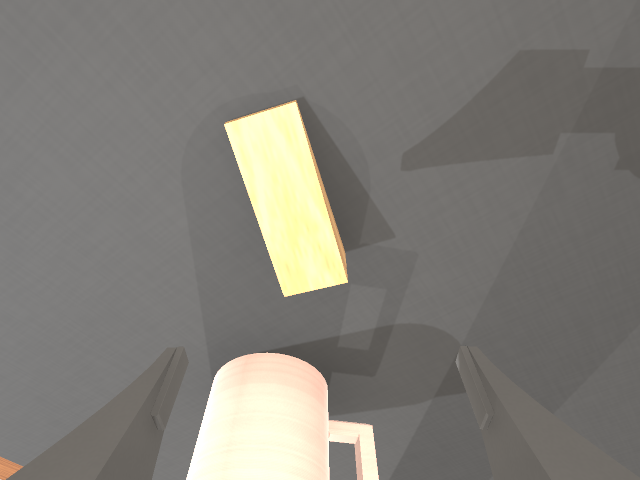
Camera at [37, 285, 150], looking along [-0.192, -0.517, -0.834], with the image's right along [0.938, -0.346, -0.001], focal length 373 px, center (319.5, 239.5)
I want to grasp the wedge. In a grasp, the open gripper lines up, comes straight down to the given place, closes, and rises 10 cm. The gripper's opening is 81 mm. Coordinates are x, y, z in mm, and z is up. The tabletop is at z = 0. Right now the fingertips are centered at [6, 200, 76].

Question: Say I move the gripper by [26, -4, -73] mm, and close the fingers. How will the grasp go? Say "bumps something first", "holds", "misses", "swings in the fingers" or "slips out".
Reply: bumps something first

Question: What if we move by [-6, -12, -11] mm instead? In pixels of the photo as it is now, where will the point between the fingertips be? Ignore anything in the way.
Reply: [317, 354]

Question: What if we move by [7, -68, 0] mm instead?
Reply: [399, 458]

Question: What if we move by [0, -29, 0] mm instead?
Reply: [351, 406]

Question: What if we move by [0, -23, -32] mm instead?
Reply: [341, 325]

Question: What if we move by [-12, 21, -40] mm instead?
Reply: [271, 236]

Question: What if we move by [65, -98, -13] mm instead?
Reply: [541, 436]

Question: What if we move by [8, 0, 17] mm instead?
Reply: [349, 401]

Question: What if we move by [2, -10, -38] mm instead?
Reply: [335, 291]
